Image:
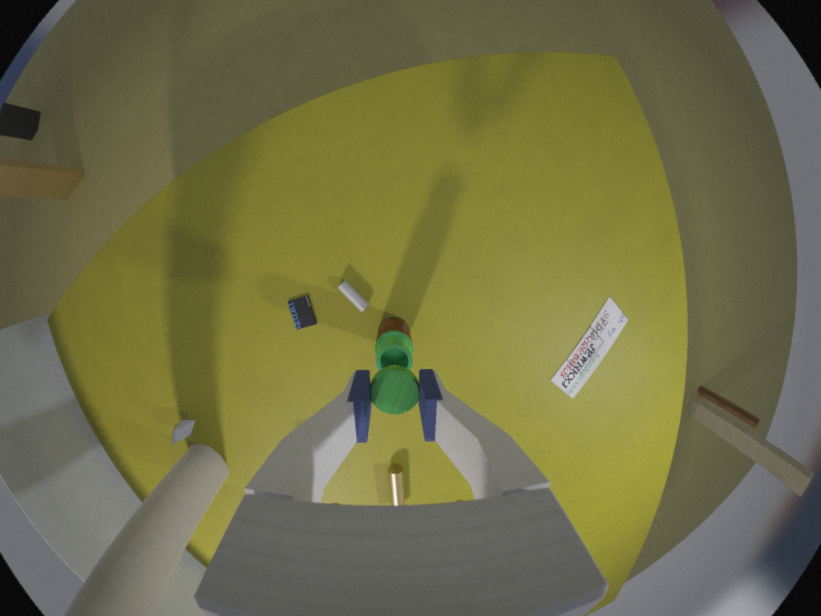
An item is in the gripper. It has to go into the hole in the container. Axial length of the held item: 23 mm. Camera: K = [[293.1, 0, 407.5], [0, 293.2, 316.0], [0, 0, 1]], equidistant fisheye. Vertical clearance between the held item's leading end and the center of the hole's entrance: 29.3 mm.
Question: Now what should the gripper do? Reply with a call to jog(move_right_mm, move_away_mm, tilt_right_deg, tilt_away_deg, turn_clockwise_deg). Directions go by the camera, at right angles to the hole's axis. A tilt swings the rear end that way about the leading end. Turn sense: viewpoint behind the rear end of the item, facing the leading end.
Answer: jog(0.0, -0.1, 0, 0, 0)
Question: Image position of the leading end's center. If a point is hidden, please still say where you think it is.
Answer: [394, 377]
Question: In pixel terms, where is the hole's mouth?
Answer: [394, 361]
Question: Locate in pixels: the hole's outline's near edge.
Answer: [394, 348]
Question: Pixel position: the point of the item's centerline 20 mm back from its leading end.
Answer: [394, 391]
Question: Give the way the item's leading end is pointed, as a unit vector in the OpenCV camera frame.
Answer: [-0.05, -0.21, 0.98]
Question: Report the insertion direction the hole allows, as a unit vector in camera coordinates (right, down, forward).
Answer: [-0.05, -0.21, 0.98]
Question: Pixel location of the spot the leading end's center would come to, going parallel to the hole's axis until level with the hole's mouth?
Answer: [394, 362]
